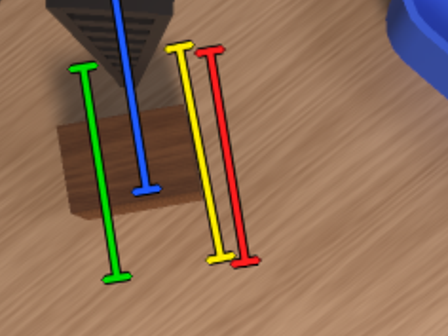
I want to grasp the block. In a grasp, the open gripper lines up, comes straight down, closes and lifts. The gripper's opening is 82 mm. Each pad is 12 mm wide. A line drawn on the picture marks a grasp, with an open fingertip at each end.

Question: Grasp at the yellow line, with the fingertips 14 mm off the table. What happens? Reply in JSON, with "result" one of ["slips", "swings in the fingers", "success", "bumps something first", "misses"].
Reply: {"result": "success"}
